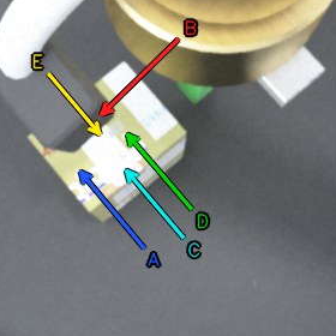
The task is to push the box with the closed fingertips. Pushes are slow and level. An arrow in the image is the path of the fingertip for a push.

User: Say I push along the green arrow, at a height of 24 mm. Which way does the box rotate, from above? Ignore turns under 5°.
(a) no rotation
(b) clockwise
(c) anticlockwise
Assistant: c
